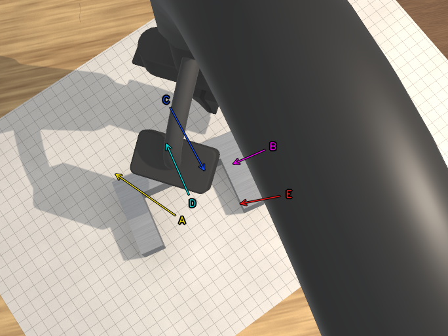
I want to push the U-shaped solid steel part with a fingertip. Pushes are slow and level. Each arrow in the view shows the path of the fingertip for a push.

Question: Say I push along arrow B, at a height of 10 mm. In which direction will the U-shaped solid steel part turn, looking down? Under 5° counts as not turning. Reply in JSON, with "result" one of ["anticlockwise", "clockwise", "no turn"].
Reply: {"result": "no turn"}
